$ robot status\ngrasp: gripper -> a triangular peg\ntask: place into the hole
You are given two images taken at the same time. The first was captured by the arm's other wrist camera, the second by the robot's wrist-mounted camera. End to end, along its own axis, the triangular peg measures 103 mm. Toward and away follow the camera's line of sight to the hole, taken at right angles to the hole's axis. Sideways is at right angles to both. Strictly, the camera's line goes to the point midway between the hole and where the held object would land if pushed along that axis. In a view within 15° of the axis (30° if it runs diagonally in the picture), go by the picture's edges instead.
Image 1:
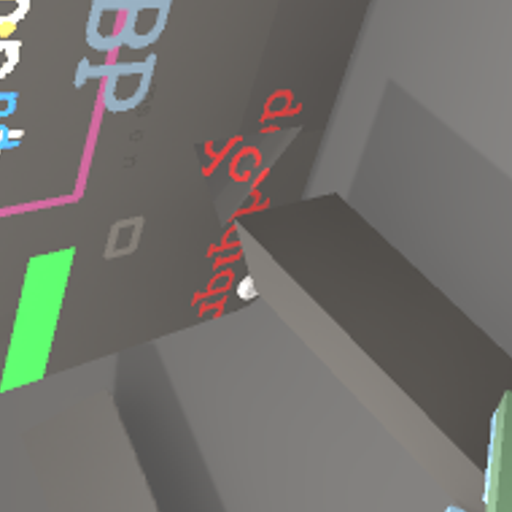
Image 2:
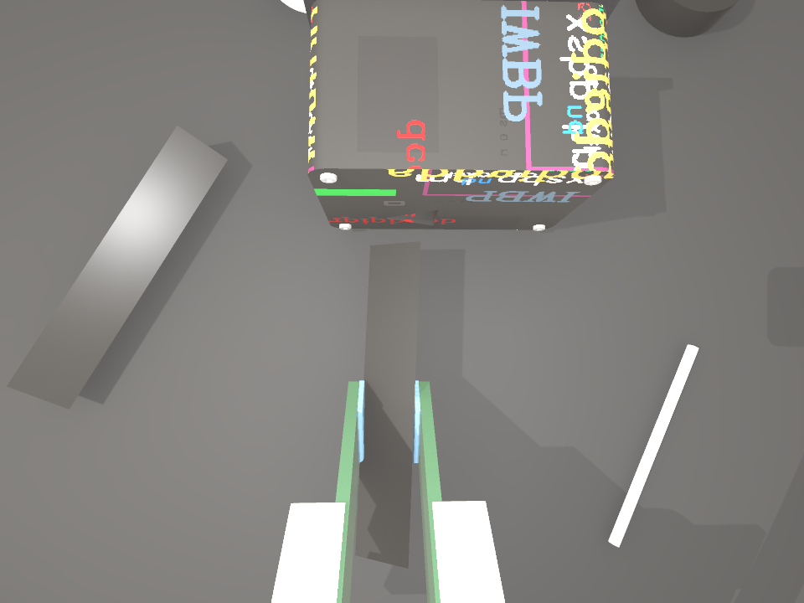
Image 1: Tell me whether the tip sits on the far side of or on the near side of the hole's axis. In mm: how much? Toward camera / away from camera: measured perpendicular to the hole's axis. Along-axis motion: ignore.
4.2 mm to the far side
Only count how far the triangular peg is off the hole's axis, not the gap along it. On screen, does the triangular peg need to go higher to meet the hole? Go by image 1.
Yes
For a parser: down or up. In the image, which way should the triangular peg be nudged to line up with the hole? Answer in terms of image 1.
up
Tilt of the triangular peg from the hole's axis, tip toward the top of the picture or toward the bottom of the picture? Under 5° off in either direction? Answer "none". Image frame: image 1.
none
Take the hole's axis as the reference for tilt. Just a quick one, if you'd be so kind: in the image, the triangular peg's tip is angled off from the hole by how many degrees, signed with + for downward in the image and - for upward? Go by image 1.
-2.0°
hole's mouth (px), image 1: (241, 166)
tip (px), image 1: (275, 233)
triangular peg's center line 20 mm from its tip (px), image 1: (360, 318)
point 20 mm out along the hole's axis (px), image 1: (325, 242)
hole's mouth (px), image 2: (418, 218)
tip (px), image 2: (402, 247)
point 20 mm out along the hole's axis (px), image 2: (419, 274)
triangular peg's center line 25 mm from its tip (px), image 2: (399, 318)
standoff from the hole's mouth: 10.2 mm
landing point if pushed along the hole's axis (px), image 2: (402, 218)
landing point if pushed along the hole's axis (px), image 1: (235, 196)
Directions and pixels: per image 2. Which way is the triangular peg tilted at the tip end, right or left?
Right
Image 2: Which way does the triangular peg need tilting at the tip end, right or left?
Left
